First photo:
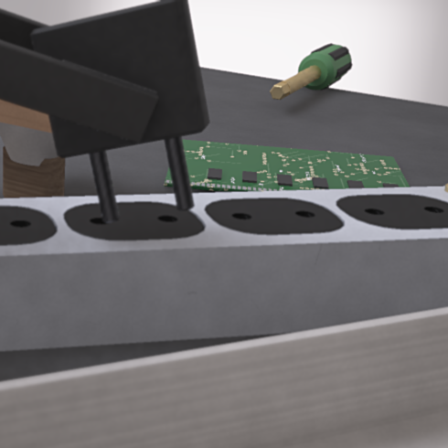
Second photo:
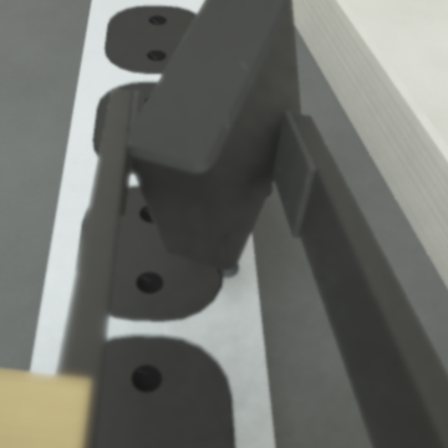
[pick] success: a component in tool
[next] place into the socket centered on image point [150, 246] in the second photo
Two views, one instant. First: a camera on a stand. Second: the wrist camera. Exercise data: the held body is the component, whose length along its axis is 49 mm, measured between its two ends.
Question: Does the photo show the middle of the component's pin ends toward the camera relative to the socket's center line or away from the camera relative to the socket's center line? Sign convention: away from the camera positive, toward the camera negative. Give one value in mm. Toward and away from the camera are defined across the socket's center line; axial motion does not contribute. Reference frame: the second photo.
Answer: -0.4

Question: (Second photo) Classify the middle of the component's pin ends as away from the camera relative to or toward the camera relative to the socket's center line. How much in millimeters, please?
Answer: Toward, 0.4 mm

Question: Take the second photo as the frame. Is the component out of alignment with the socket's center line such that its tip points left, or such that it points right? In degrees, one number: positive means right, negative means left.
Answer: +11

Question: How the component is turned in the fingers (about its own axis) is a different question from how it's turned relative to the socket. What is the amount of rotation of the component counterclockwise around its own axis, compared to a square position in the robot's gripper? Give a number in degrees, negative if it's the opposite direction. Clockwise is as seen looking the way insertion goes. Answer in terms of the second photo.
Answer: -21

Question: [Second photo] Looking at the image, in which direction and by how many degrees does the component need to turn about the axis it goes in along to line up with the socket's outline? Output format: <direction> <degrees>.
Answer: counterclockwise 26

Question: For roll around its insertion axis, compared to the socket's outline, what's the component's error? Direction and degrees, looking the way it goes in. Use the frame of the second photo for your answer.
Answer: Clockwise 26°

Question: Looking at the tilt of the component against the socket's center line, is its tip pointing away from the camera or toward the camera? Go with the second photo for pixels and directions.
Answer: Away

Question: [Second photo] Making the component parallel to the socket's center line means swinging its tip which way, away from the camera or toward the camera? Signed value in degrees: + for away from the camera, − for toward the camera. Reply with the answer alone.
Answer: -13

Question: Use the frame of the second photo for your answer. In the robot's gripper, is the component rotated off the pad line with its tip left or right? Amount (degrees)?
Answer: Right, 19°
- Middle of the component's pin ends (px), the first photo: (148, 215)
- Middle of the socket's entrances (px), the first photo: (134, 219)
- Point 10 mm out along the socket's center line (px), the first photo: (136, 184)
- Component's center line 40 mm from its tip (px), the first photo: (116, 52)
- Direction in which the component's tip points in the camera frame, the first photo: [0.21, 0.95, 0.23]
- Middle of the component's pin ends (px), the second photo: (246, 228)
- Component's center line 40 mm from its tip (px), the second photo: (219, 102)
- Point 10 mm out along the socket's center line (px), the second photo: (151, 213)
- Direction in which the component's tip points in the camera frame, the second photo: [0.20, 0.60, 0.78]
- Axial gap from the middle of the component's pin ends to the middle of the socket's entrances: 8.2 mm
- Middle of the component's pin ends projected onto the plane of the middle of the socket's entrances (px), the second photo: (242, 255)
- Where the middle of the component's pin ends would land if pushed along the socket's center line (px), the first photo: (146, 246)

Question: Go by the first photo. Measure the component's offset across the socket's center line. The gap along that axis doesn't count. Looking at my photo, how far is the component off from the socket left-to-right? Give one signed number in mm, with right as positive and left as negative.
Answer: +3.6 mm

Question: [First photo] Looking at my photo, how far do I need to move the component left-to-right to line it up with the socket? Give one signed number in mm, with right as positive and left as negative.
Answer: -3.6 mm
